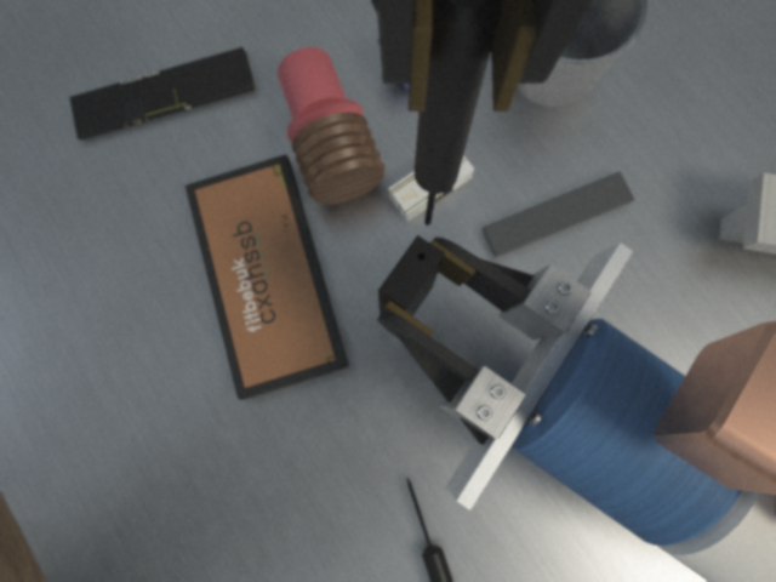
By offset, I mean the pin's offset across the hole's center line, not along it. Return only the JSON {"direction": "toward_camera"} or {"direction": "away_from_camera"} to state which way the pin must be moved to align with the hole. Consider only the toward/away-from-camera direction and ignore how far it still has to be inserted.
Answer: {"direction": "toward_camera"}
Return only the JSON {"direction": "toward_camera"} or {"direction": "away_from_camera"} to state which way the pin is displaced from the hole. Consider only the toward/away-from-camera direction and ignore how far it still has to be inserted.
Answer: {"direction": "away_from_camera"}
